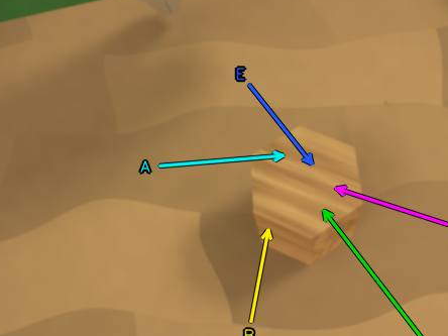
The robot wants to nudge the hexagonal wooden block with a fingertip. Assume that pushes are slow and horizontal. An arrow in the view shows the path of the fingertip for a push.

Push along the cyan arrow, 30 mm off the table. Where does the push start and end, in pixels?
From [160, 165] to [282, 155]

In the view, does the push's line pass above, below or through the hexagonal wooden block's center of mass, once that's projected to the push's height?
Above it

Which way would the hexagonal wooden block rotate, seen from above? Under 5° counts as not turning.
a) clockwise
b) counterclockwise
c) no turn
a
